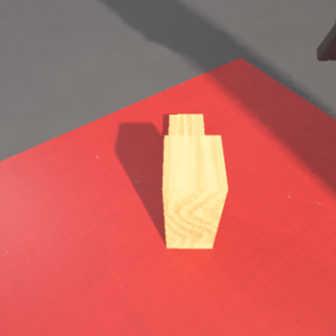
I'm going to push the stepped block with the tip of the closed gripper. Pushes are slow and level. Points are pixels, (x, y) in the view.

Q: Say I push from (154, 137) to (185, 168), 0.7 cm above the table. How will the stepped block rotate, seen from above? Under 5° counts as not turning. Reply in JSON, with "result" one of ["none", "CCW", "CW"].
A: {"result": "CW"}
